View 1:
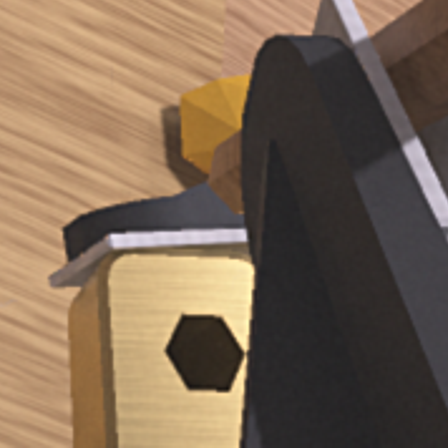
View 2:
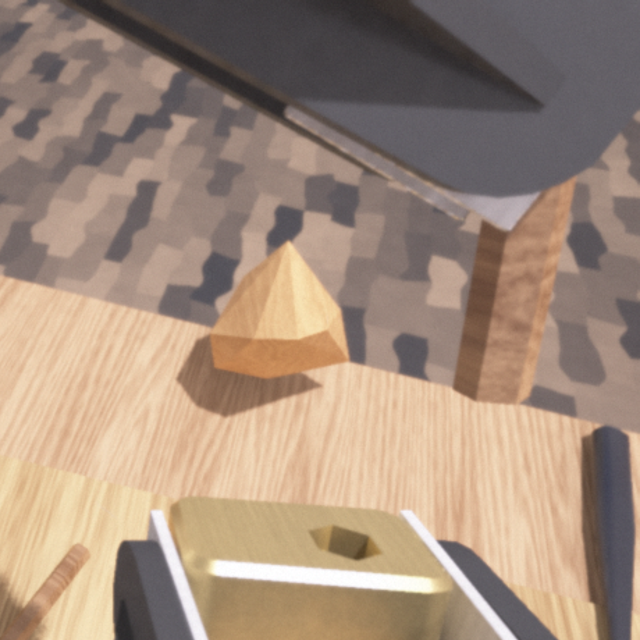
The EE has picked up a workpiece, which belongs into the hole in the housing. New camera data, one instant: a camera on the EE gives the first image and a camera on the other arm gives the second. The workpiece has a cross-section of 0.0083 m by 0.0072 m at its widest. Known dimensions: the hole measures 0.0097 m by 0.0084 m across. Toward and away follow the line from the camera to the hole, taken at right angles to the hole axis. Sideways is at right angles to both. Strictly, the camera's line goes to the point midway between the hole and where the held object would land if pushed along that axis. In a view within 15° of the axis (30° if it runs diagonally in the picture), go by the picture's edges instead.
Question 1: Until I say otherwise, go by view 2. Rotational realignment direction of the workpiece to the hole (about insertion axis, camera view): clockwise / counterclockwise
clockwise
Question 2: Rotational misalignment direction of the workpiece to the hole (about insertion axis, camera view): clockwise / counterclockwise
counterclockwise
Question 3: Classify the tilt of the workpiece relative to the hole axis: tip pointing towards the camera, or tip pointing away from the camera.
away
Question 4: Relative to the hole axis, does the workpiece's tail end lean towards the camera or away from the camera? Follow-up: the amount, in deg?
towards, 5 degrees
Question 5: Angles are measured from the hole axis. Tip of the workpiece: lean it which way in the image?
Left
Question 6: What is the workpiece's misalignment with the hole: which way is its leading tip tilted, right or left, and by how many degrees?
Right, 3 degrees
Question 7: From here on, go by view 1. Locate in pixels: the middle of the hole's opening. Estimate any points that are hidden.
(205, 352)
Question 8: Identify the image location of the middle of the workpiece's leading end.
(243, 177)
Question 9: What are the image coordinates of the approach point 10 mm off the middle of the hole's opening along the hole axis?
(226, 336)
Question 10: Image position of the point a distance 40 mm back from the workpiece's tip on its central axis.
(401, 80)
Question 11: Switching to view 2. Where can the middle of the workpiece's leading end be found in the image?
(490, 392)
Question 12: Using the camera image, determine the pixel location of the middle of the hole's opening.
(344, 542)
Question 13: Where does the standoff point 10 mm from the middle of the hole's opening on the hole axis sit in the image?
(357, 476)
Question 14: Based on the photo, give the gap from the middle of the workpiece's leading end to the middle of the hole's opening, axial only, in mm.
23.0 mm
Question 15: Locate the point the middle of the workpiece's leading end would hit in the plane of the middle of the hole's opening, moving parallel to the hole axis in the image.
(450, 550)
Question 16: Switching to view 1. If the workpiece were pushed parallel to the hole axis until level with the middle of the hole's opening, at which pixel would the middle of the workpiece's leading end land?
(194, 230)
